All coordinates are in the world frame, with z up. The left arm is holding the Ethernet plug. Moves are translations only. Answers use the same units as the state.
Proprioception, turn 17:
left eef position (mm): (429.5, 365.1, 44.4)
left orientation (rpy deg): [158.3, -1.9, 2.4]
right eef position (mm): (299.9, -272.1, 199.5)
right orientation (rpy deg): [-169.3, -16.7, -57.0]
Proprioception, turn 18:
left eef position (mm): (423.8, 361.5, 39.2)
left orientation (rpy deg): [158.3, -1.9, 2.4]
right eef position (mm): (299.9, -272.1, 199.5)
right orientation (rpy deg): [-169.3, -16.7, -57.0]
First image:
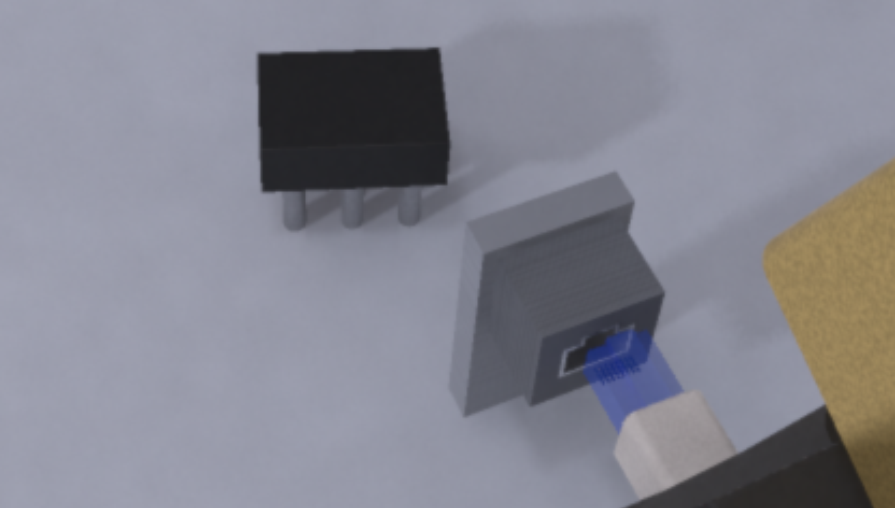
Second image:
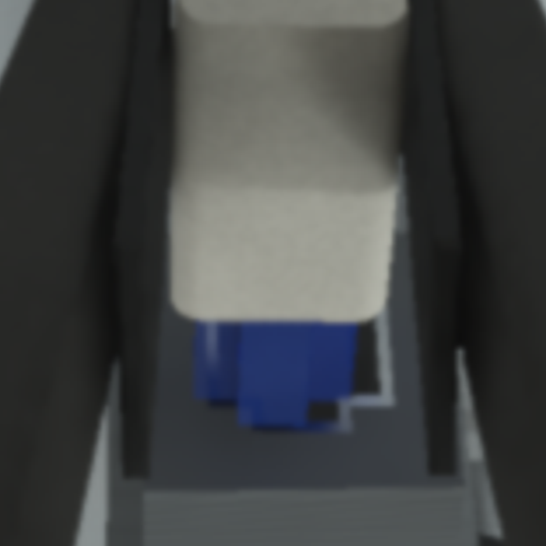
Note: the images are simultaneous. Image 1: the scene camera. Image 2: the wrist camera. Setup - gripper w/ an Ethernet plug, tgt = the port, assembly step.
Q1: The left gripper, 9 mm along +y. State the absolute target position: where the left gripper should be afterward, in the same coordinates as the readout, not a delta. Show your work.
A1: Now at (423.8, 361.5, 39.2)
Move by (0.0, 9.0, 0.0)
x: 423.8 + 0.0 = 423.8
y: 361.5 + 9.0 = 370.5
z: 39.2 + 0.0 = 39.2
So: (423.8, 370.5, 39.2)
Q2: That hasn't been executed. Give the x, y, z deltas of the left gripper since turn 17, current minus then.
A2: (-5.7, -3.6, -5.2)
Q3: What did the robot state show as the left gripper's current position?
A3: (423.8, 361.5, 39.2)
